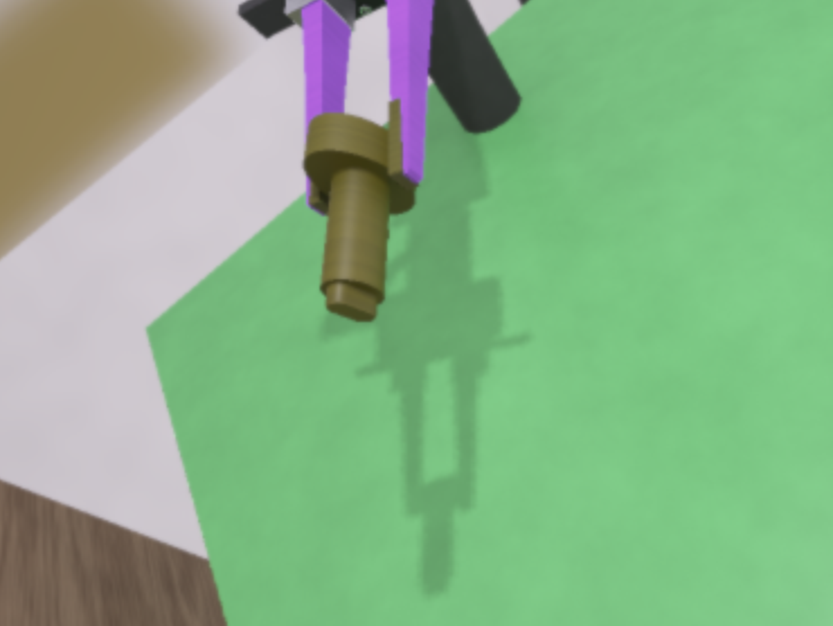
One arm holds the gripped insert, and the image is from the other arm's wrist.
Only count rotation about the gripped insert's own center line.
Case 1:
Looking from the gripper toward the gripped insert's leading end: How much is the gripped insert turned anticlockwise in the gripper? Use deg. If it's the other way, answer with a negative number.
-14.1
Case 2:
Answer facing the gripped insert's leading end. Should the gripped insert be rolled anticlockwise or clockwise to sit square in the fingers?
clockwise
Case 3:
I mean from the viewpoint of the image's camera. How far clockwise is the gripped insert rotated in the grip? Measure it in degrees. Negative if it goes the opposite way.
-14.1
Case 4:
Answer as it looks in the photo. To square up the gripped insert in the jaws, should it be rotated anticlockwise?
no
